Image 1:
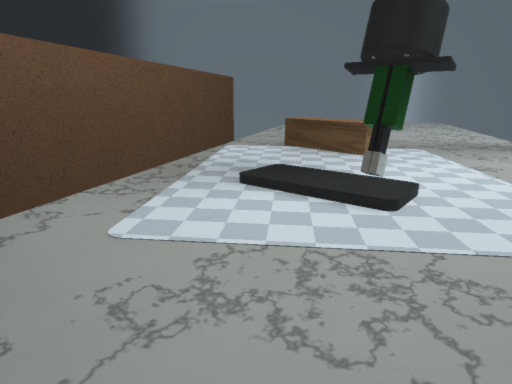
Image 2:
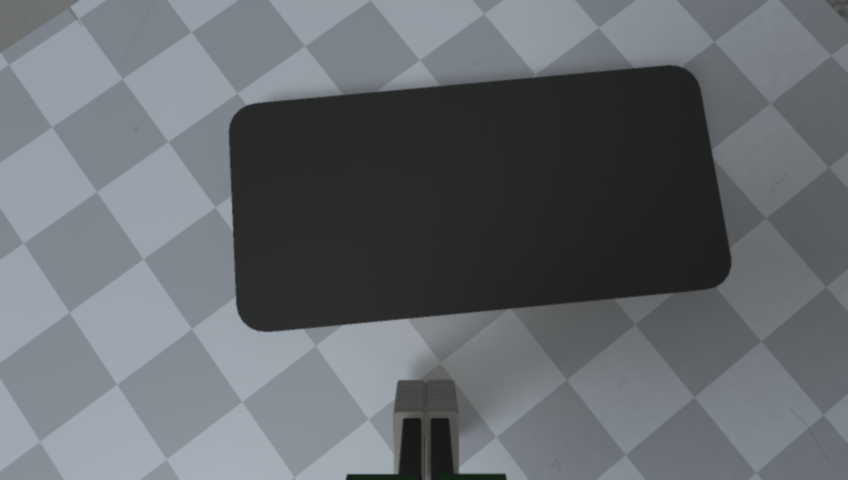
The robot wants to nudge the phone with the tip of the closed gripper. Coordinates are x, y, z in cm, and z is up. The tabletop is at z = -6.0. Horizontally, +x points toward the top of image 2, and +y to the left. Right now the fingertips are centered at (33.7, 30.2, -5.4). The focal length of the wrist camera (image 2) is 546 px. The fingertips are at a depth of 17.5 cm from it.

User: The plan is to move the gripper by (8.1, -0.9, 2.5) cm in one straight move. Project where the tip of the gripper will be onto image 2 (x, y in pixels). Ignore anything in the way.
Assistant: (456, 144)

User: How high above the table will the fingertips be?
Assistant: 3.1 cm

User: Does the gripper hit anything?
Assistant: No
